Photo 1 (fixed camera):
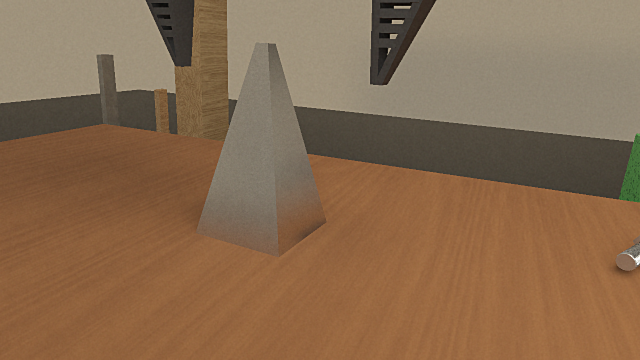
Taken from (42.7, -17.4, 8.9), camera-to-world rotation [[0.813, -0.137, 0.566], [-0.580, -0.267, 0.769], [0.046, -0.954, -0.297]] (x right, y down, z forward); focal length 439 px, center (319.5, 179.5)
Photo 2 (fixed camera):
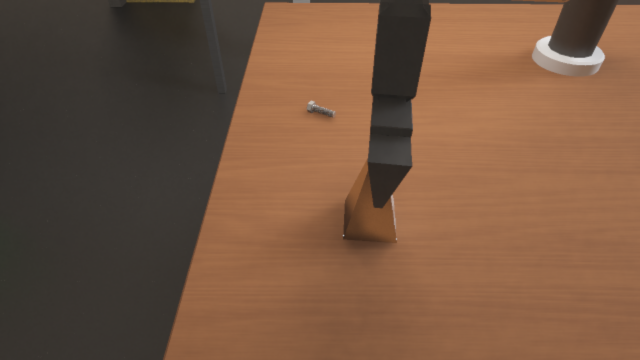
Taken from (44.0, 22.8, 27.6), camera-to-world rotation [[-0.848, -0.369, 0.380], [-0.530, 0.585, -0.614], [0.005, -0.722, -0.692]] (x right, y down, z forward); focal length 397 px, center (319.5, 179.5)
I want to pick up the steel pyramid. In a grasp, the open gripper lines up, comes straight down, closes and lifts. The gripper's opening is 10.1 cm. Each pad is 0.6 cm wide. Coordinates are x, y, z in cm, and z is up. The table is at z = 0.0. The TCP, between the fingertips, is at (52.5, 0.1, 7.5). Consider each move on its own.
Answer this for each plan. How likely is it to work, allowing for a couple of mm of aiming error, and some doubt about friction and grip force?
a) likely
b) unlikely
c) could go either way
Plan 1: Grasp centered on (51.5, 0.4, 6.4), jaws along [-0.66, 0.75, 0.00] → c
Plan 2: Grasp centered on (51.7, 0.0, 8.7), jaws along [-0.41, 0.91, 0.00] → b
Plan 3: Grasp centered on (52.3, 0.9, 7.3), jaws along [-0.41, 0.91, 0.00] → a
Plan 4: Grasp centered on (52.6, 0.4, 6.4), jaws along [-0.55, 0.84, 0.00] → a
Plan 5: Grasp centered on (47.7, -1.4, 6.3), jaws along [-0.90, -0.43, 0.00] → b
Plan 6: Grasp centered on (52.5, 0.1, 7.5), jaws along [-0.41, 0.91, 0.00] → a
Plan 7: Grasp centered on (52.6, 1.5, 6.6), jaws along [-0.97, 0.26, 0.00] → b
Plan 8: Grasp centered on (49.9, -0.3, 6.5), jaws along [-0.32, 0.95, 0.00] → b
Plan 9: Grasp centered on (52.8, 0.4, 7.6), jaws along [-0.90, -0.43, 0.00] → a
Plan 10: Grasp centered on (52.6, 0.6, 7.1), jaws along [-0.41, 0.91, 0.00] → a
